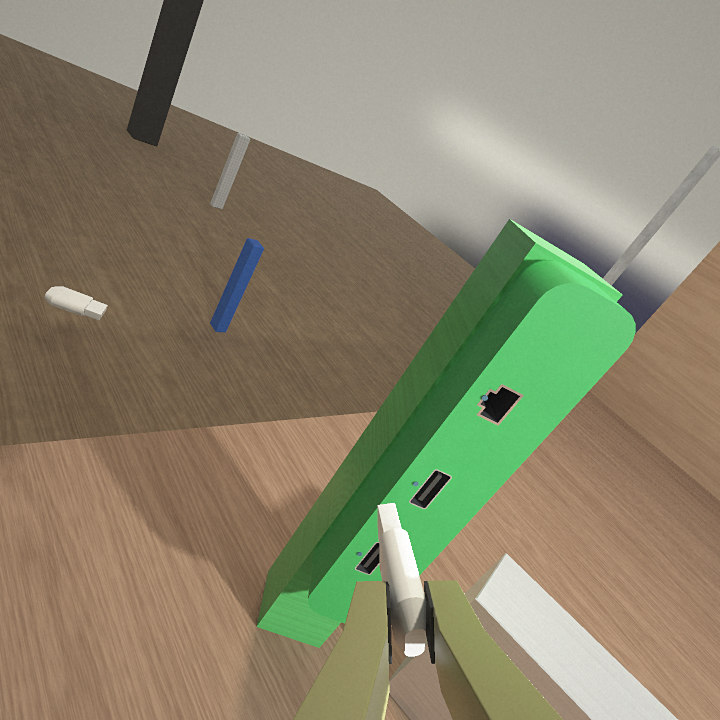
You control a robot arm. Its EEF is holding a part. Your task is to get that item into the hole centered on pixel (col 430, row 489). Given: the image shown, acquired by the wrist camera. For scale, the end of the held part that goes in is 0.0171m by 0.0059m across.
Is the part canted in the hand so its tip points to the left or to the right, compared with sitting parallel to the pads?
left
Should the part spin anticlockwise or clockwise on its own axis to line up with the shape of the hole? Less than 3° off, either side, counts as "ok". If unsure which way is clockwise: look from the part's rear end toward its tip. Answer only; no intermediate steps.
clockwise
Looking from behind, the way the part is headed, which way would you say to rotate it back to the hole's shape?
Clockwise.
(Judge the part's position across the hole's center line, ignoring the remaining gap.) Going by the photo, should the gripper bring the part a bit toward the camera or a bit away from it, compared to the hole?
A bit away from the camera, 2 mm.
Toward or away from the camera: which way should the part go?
Away from the camera
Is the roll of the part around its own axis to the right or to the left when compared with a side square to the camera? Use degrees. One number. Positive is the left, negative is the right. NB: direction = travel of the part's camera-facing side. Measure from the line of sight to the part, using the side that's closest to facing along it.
-8.4
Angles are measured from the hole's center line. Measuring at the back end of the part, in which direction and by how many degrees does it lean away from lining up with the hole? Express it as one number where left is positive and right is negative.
-8.9°
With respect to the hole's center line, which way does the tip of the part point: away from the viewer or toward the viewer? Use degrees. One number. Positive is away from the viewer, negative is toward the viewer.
-6.0
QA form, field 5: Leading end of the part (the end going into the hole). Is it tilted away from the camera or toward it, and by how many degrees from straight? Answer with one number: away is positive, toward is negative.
-6.0°
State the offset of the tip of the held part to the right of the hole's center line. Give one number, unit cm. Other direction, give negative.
-1.6
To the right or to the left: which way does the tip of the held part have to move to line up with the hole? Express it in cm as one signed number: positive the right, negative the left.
1.6
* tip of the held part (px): [386, 520]
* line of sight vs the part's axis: 52.6°
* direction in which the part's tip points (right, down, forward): [-0.15, -0.55, 0.83]
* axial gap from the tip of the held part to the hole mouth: 1.5 cm
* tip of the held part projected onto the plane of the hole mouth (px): [384, 488]
